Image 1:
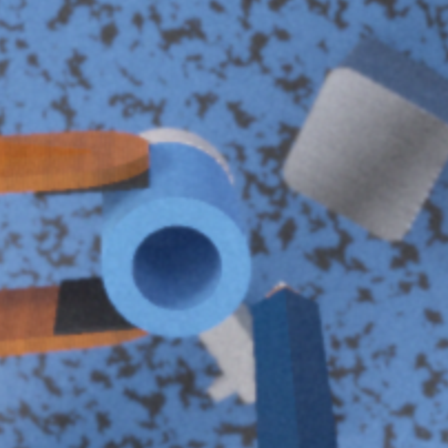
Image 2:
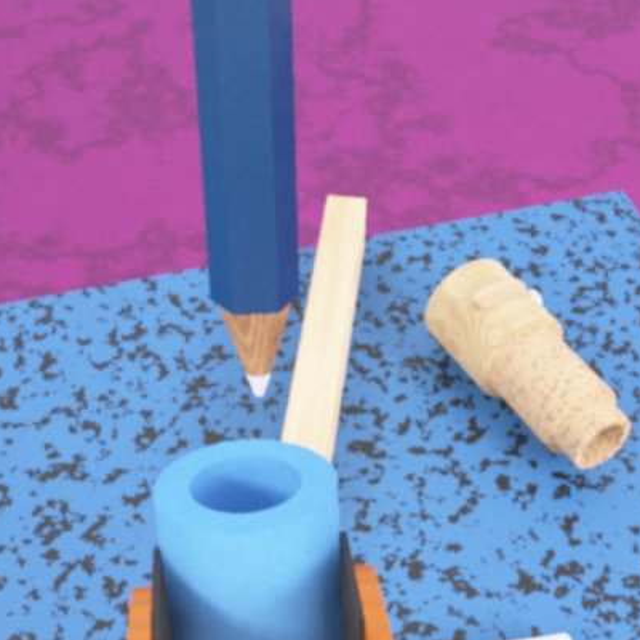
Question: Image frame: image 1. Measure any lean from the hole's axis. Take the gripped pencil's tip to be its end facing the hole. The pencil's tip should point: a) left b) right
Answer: a
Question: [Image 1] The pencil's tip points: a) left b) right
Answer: b
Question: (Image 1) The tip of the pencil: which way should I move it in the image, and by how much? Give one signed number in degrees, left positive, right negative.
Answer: 4°
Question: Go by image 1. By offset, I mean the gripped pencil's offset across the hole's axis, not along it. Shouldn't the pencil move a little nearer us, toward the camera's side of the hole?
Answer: Yes
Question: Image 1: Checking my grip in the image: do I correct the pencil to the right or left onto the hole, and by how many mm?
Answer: Left, 13.7 mm
